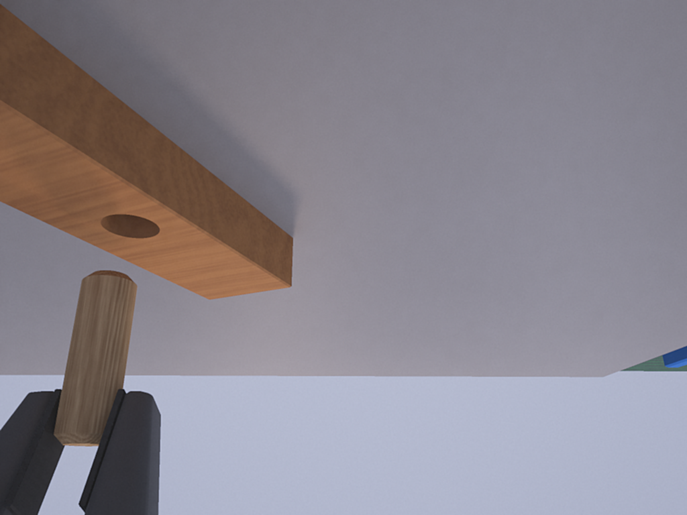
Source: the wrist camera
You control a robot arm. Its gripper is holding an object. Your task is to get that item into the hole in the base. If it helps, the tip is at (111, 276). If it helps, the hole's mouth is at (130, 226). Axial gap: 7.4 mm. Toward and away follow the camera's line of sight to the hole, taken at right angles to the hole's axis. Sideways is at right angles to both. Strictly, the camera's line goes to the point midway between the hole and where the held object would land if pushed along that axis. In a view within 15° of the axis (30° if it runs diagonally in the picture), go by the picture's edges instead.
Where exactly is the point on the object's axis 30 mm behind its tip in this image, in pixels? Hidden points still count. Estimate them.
(87, 426)
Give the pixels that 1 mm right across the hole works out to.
5.4
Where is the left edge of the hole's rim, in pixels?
(100, 222)
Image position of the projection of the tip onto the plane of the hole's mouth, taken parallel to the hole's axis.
(116, 244)
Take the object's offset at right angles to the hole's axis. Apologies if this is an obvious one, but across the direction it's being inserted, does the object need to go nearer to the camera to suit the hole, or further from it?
nearer
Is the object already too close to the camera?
No
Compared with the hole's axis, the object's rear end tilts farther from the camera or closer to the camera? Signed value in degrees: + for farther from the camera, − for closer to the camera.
-0.4
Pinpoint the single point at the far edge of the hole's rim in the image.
(128, 237)
